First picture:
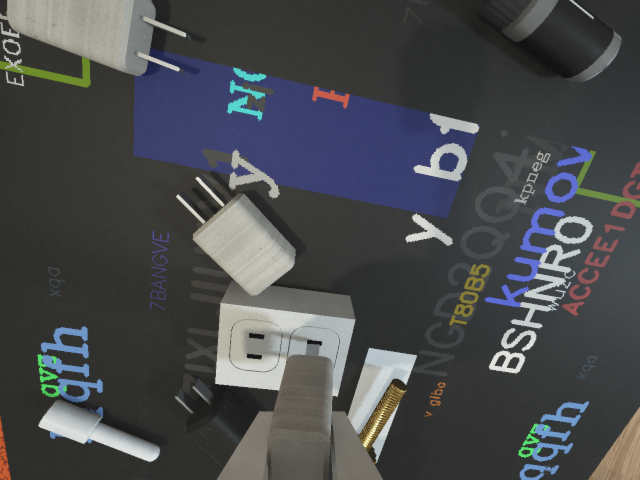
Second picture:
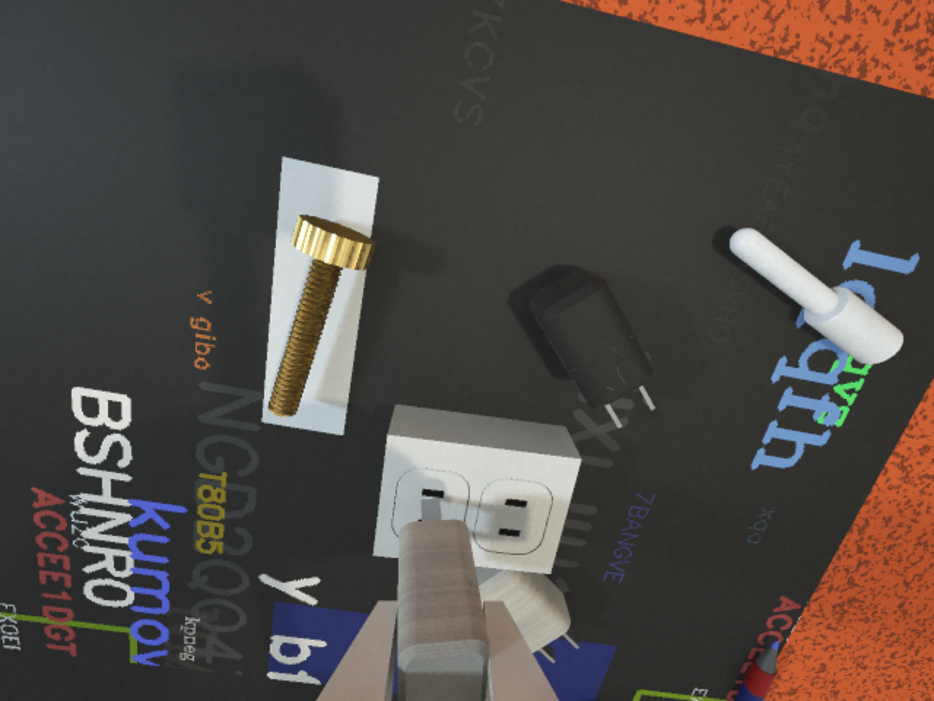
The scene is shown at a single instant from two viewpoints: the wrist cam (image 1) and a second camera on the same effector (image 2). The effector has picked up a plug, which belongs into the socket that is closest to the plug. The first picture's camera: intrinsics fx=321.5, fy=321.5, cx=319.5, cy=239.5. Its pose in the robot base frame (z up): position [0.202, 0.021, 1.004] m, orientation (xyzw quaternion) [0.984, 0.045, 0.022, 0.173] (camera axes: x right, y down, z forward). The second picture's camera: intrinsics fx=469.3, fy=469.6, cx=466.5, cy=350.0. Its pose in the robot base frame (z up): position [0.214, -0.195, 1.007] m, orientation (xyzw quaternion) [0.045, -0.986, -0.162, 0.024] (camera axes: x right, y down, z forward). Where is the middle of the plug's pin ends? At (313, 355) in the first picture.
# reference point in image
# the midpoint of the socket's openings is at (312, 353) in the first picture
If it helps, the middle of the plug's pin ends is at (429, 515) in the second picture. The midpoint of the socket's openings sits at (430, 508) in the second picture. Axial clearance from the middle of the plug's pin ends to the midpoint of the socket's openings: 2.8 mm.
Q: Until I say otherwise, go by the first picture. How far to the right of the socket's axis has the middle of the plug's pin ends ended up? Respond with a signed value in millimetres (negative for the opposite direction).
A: 0.2
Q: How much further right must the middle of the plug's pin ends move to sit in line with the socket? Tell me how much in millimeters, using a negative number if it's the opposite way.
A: -0.2
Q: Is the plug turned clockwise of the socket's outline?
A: No.
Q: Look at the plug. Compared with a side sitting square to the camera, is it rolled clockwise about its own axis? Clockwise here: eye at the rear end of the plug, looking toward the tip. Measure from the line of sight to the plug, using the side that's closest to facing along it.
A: No
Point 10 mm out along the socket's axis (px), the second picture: (429, 528)
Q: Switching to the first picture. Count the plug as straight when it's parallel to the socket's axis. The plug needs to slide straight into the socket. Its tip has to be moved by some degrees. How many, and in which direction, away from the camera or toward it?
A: 3.0 degrees, toward the camera.
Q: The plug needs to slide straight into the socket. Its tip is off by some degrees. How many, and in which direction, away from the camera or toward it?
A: 3.0 degrees, away from the camera.
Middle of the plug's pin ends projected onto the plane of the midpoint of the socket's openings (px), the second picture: (430, 509)
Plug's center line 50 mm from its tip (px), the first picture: (300, 444)
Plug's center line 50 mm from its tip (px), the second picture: (440, 655)
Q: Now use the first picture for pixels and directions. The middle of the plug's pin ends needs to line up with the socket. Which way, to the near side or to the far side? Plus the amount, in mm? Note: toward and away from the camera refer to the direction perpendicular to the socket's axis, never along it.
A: Far side, 0.5 mm
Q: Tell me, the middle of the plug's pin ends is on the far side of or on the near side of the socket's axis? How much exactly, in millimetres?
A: Near side, 0.5 mm
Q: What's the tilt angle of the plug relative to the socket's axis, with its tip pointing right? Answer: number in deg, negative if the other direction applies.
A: 5.5
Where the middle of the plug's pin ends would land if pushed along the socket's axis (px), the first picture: (312, 352)
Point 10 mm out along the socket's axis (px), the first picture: (312, 366)
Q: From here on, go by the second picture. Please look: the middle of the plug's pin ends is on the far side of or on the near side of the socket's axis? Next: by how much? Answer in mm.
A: Far side, 0.6 mm
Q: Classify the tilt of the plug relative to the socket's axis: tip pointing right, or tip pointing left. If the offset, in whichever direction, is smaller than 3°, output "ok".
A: Left
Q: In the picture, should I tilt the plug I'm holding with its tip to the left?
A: No
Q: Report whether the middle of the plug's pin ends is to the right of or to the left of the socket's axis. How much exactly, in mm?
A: Left, 0.1 mm
